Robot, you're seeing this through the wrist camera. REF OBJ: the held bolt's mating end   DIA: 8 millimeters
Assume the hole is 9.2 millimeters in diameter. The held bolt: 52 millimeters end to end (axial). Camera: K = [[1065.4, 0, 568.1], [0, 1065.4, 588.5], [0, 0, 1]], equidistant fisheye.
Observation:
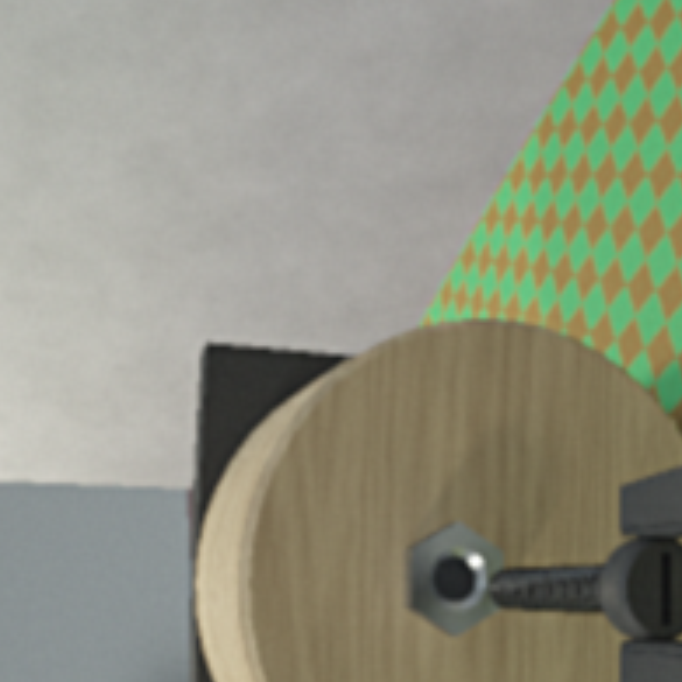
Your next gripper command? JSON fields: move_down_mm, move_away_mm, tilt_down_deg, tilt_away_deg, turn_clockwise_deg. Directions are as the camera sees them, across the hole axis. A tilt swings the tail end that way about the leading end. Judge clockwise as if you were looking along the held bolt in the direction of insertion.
{"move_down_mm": -2.0, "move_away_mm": -6.3, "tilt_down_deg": 0, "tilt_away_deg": 0, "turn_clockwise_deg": 0}
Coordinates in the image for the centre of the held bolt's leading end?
[506, 589]
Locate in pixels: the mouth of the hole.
[458, 579]
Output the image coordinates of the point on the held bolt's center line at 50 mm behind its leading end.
[657, 589]
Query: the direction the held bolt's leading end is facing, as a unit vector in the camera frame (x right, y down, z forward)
[-0.49, 0.00, 0.87]
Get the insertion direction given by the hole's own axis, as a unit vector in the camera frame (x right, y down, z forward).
[-0.49, 0.00, 0.87]
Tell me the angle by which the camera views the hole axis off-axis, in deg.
23°
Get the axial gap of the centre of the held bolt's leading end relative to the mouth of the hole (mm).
8 mm
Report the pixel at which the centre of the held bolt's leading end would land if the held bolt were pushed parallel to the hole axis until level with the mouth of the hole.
[488, 589]
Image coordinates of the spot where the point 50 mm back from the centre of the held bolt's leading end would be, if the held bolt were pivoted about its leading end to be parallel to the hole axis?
[657, 589]
